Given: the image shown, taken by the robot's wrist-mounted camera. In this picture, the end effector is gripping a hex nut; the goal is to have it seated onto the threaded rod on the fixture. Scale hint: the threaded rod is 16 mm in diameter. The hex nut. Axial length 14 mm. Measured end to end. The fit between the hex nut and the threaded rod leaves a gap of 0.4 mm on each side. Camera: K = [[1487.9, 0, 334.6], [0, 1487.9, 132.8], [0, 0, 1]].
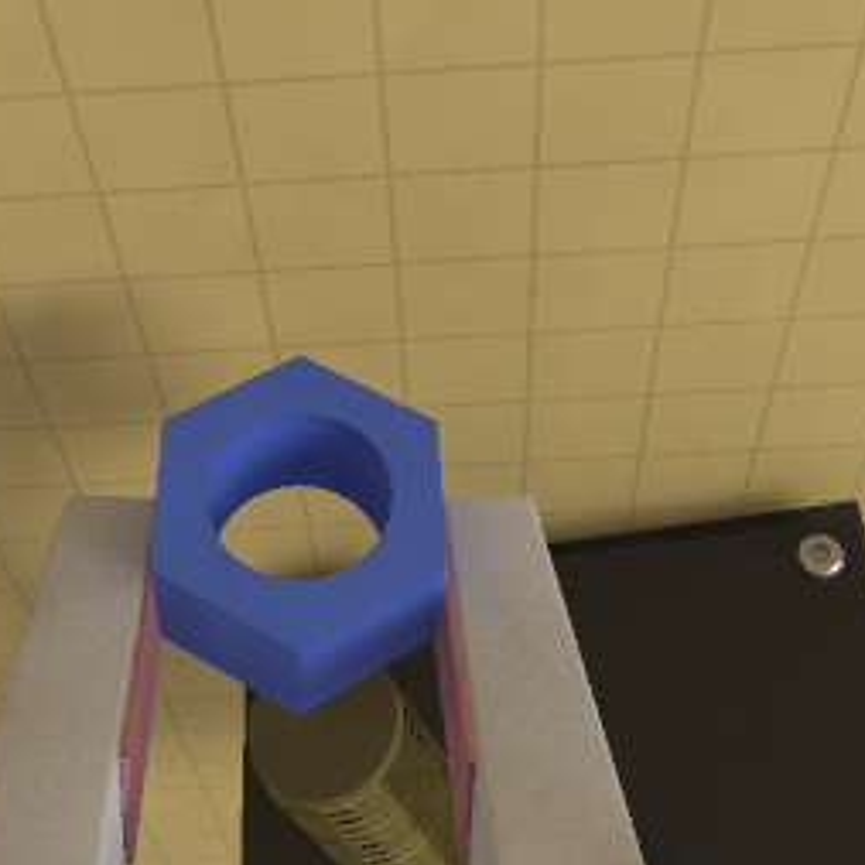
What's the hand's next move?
Tilt the hex nut's back end 17 deg to the left, pivoting on its leading end. Shift the hex nut 12.3 mm toward the bottom of the picture. Then slide it straight on.
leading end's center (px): (299, 563)
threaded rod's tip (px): (322, 722)
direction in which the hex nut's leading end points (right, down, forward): [-0.02, 0.68, 0.73]
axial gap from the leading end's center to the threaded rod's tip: 7.9 mm
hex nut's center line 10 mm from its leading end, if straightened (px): (266, 516)
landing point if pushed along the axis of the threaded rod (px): (322, 597)
